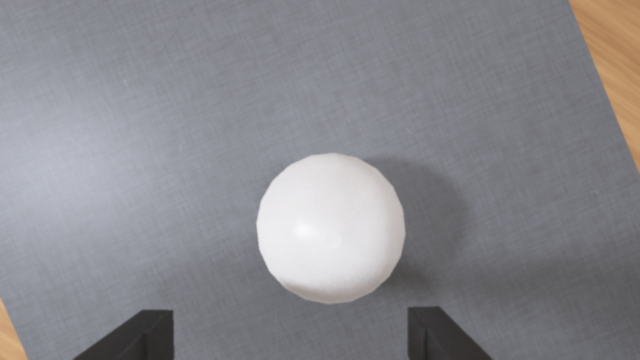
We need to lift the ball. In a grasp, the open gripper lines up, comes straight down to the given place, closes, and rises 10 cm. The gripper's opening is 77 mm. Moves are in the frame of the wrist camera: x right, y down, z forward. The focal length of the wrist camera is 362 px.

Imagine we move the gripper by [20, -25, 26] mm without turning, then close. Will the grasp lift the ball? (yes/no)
no

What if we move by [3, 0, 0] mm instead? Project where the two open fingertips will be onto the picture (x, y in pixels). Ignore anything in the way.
[183, 333] and [416, 331]

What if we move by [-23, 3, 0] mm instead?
[105, 342] and [337, 339]
